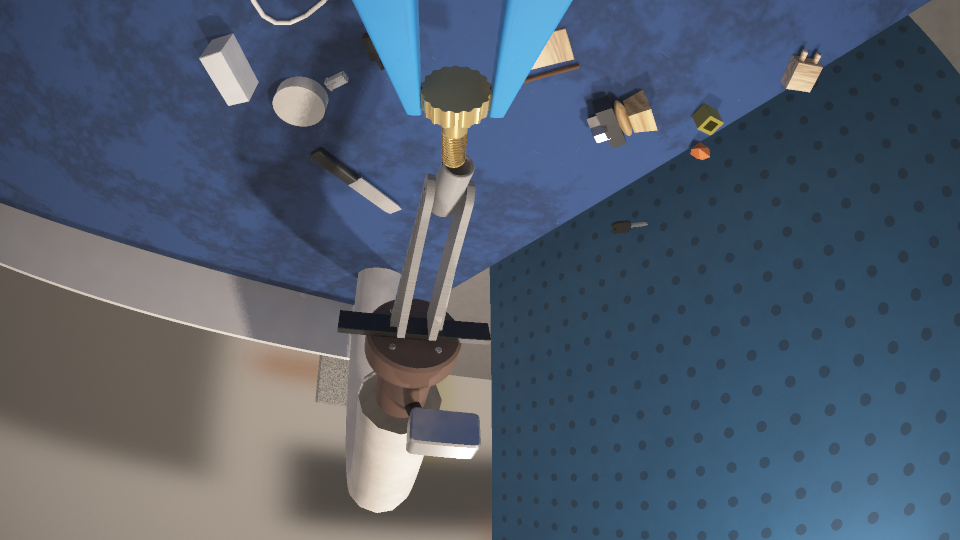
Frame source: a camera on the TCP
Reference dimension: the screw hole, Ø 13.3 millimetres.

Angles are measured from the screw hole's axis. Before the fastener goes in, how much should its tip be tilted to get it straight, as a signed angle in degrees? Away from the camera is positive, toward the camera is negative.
-6°
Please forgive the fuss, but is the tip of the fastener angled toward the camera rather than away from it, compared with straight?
No
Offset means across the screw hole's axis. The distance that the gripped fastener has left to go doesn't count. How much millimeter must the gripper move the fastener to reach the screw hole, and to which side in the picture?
3.4 mm to the right
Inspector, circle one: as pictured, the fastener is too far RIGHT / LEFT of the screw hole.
Left
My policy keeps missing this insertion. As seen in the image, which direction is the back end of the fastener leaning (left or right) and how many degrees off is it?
Left, 11 degrees
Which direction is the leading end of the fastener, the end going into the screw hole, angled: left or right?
right
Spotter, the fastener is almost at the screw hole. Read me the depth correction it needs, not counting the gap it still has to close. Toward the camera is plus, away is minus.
-5.4 mm
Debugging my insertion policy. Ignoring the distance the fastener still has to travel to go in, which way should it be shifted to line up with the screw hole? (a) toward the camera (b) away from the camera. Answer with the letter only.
b
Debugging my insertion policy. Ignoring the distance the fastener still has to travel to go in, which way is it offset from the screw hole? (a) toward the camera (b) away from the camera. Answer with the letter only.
a
